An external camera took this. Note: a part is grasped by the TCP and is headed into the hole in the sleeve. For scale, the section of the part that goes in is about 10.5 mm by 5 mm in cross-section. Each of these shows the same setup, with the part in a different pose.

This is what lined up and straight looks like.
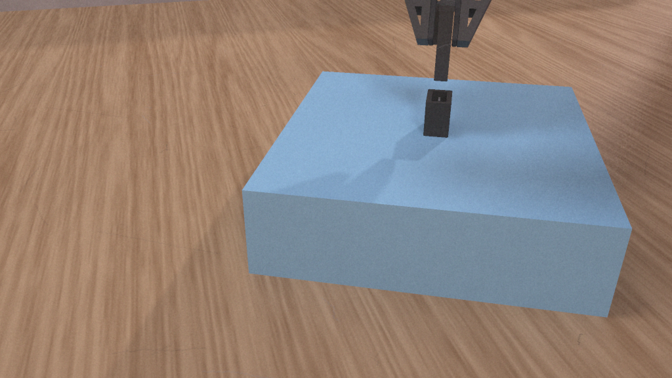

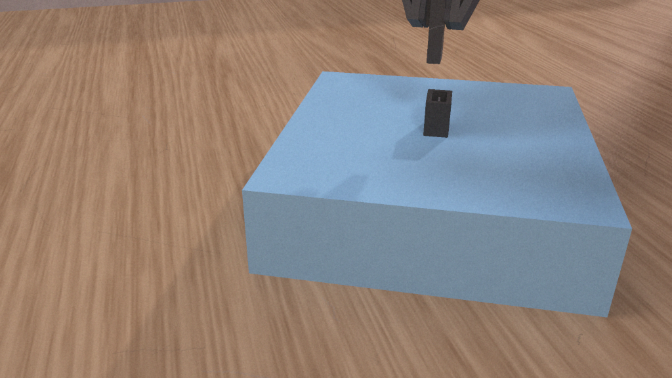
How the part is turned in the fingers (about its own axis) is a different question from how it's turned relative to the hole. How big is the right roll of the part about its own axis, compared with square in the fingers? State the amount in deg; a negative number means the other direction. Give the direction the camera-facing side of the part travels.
3
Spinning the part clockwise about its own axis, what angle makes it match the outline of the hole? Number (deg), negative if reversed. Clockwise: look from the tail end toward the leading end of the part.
-2
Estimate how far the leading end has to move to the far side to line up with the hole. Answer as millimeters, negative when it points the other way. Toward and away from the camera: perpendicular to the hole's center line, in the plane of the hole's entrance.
2.2
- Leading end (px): [434, 59]
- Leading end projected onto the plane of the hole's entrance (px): [431, 97]
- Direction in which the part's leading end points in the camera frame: [0.00, 0.88, 0.48]
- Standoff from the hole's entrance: 14.9 mm

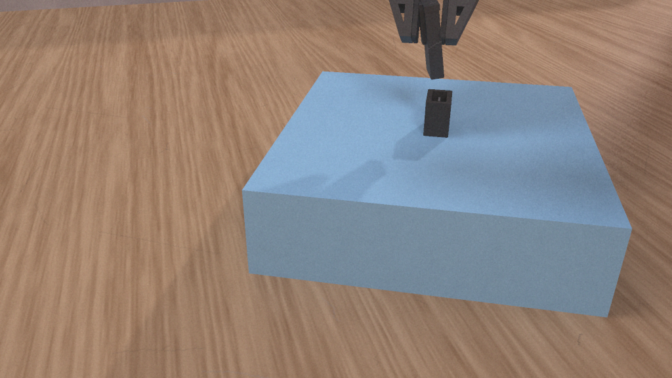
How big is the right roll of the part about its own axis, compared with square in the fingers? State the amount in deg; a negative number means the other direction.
13
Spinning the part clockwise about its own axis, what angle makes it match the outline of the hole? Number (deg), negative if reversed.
13
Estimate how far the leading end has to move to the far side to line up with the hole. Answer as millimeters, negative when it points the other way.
-0.1
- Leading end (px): [435, 73]
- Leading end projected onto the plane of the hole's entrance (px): [433, 95]
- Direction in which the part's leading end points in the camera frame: [0.17, 0.83, 0.53]
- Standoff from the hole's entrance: 8.8 mm

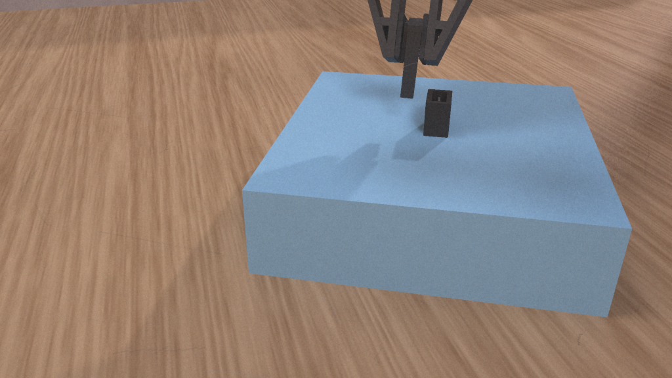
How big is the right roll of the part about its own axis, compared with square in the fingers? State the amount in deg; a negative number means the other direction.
5
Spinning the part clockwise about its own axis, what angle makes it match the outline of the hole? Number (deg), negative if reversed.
2
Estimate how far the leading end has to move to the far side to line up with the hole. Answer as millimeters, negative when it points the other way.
-0.1
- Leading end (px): [407, 93]
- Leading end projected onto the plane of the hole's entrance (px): [407, 94]
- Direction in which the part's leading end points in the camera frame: [-0.05, 0.87, 0.49]
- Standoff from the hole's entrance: 0.3 mm

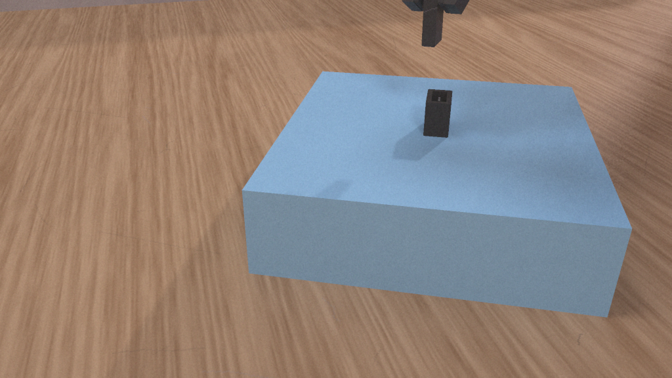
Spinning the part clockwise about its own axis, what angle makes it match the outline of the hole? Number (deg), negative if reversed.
-11
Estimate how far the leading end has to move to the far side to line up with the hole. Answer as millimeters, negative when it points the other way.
-1.4
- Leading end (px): [431, 43]
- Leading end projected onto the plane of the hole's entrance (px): [427, 94]
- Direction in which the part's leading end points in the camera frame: [0.02, 0.88, 0.48]
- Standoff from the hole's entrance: 20.1 mm

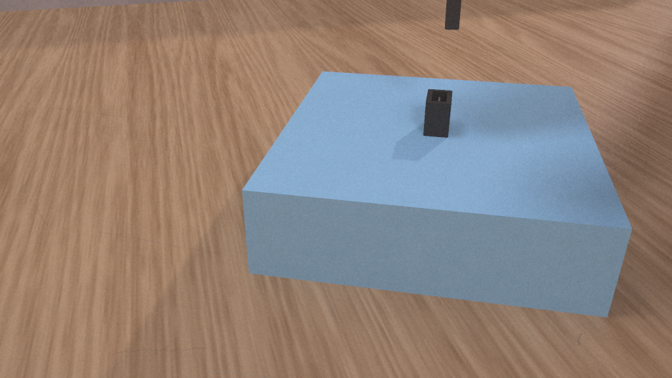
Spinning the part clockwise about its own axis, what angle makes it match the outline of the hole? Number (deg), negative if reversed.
1
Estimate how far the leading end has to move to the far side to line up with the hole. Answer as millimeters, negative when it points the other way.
1.5
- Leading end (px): [451, 25]
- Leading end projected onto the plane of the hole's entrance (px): [445, 98]
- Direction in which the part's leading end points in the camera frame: [0.03, 0.84, 0.54]
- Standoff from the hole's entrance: 27.8 mm
